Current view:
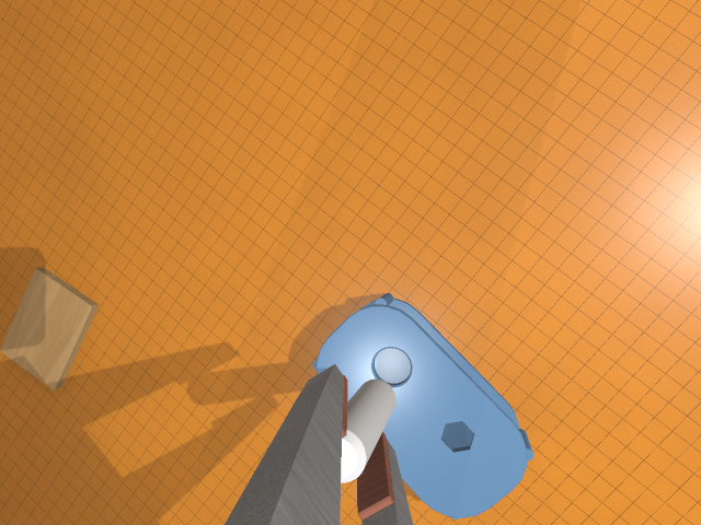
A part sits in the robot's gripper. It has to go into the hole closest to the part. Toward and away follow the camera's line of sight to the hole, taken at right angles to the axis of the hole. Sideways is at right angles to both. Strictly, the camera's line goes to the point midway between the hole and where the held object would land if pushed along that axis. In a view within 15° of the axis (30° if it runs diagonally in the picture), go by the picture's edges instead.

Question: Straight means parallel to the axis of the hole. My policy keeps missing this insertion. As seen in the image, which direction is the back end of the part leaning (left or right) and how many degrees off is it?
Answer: Left, 2 degrees
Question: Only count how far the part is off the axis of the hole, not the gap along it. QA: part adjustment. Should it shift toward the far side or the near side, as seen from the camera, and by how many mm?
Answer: Near side, 2.3 mm
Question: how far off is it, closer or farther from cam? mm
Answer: farther, 2.3 mm
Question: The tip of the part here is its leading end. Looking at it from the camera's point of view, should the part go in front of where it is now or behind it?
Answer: front
